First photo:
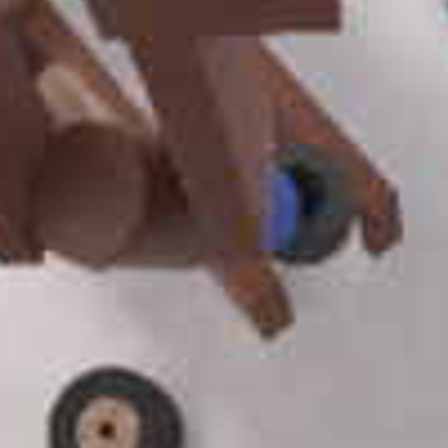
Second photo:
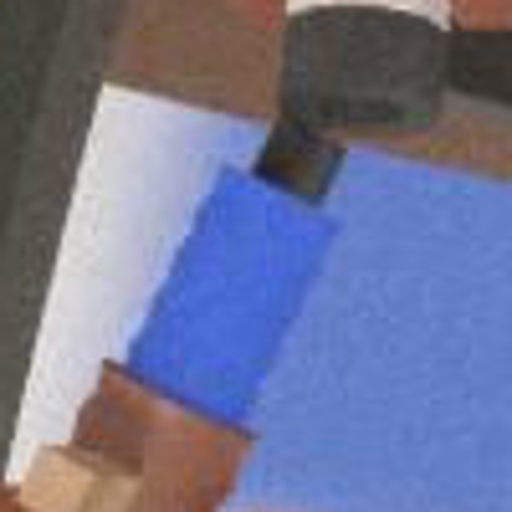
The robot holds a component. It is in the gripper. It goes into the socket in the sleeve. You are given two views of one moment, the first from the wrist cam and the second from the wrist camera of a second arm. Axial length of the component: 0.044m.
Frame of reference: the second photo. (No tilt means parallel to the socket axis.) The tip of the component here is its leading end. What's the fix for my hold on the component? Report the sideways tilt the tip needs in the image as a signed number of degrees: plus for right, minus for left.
-23°

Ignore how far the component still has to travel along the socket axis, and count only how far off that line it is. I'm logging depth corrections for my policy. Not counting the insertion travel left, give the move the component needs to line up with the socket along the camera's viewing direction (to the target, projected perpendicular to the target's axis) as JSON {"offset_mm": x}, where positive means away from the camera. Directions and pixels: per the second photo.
{"offset_mm": -2}

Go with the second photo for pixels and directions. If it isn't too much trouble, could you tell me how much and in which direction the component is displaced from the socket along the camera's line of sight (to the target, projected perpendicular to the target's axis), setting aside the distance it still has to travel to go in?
2 mm away from the camera

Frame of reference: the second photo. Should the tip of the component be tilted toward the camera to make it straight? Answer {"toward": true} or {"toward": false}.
{"toward": false}

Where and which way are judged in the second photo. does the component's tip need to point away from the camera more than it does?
yes
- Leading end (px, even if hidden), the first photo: [272, 212]
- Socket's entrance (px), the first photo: [295, 194]
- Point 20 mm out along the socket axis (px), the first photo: [275, 119]
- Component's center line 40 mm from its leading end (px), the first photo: [104, 194]
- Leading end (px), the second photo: [314, 131]
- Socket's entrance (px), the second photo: [359, 112]
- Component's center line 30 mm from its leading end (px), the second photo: [146, 470]
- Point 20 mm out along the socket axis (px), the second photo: [343, 363]
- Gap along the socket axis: 1 mm
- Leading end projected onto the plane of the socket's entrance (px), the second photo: [316, 114]
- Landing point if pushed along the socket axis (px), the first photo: [274, 217]

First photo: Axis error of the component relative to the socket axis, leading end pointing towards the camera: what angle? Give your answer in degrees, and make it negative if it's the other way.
-15

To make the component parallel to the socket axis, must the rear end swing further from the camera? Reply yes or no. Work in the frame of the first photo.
Yes
